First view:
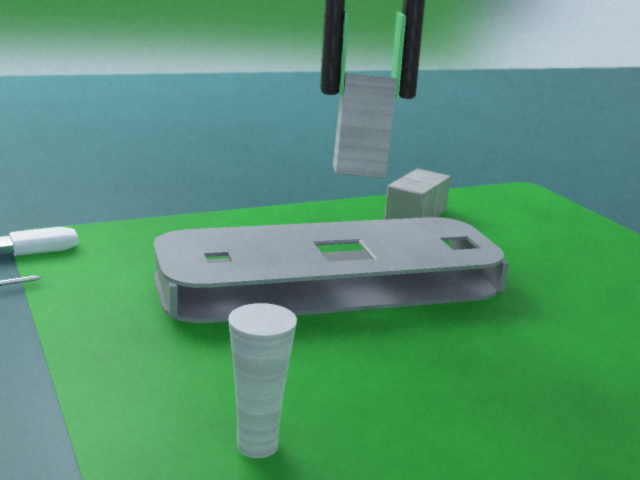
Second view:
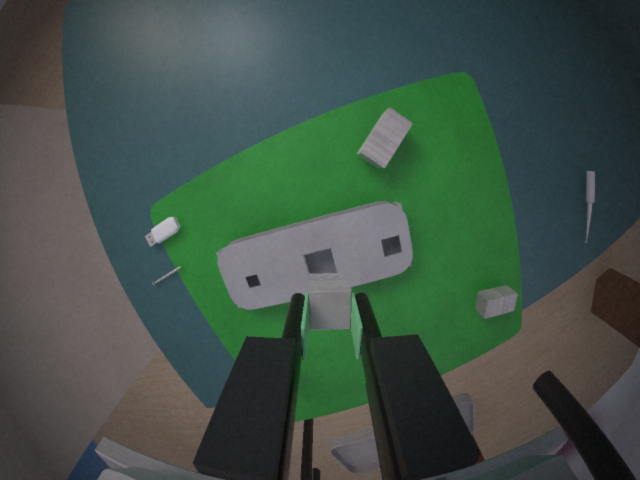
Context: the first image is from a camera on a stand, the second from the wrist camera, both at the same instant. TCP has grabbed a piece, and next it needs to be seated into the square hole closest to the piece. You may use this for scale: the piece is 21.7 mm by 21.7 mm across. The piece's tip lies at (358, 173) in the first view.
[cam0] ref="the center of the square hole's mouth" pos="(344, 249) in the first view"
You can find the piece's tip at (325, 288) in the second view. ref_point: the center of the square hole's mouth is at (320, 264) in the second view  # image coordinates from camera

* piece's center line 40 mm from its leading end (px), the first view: (368, 82)
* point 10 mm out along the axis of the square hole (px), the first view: (346, 229)
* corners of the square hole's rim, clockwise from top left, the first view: (315, 242), (359, 239), (375, 257), (329, 260)
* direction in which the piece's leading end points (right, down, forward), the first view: [-0.10, 0.97, 0.20]
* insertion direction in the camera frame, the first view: [-0.06, 0.92, 0.38]
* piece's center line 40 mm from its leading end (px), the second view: (330, 309)
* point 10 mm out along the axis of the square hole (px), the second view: (320, 269)
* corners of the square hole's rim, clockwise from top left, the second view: (304, 255), (330, 248), (337, 273), (311, 280)
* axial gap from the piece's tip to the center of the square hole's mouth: 38.3 mm
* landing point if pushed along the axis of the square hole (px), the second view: (324, 267)
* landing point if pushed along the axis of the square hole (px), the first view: (351, 252)

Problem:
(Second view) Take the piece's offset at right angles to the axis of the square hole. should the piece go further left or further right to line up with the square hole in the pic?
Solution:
further left

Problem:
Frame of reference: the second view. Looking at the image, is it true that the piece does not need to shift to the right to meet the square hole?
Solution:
Yes

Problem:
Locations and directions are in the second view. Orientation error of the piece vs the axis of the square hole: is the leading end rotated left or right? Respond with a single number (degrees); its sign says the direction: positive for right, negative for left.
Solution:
-2

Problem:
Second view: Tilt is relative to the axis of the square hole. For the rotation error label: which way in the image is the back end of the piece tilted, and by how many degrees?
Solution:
Right, 2°

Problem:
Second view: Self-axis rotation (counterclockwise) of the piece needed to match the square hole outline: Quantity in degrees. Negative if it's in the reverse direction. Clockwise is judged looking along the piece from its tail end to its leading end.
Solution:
15

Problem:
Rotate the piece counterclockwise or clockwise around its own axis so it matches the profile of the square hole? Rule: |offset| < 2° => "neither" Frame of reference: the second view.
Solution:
counterclockwise

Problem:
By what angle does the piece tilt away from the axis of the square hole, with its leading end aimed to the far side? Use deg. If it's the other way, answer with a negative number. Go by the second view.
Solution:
10

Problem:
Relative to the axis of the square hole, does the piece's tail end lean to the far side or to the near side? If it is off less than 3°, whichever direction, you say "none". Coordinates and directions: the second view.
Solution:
near side
